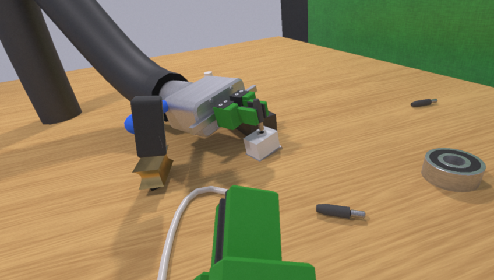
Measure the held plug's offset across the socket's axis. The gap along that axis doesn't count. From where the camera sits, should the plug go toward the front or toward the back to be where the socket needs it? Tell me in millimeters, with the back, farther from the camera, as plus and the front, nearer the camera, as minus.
+8.3 mm

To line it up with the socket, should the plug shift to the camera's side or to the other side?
the other side
